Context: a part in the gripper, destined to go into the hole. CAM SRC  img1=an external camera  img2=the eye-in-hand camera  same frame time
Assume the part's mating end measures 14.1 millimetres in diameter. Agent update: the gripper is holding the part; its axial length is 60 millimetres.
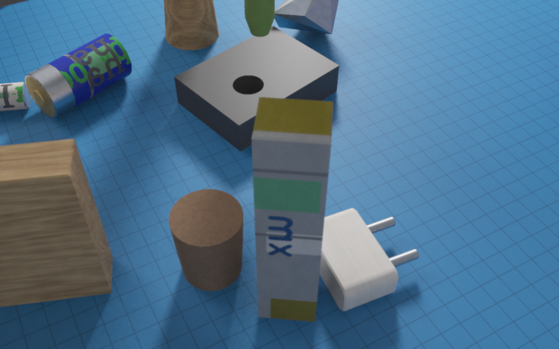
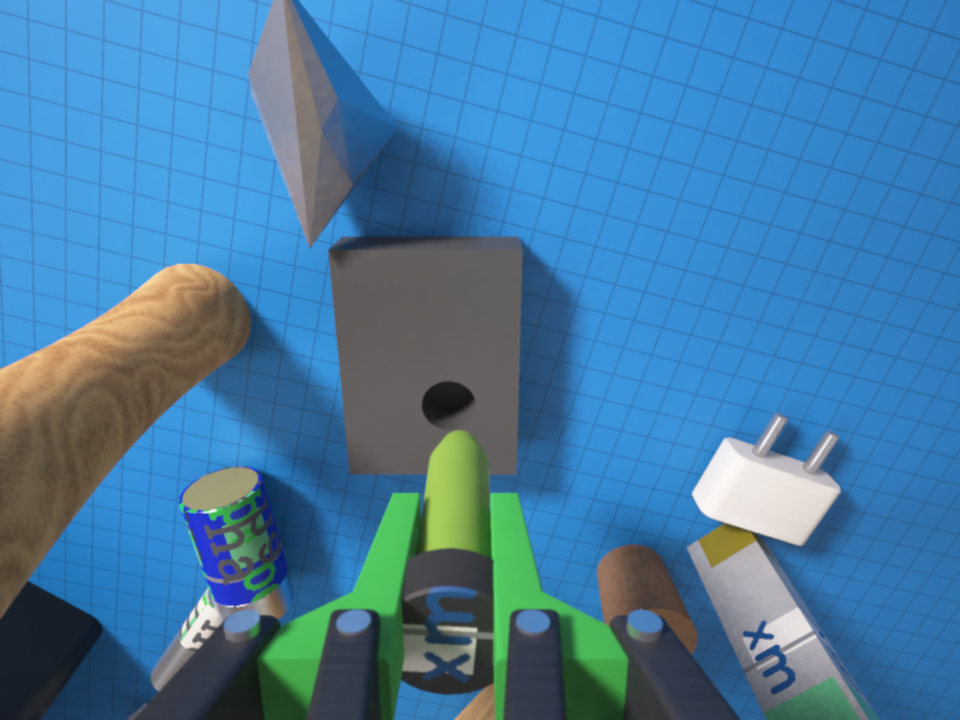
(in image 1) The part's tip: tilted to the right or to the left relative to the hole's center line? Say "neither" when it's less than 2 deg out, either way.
neither
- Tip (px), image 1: (260, 31)
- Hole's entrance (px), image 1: (248, 84)
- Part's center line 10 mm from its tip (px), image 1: (259, 13)
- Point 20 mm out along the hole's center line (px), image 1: (247, 52)
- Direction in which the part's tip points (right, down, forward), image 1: [-0.01, 0.69, 0.72]
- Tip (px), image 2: (460, 446)
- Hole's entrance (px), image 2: (448, 405)
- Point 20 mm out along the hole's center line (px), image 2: (445, 439)
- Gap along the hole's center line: 32.0 mm
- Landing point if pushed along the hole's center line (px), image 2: (463, 390)
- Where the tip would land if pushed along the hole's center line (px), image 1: (261, 84)
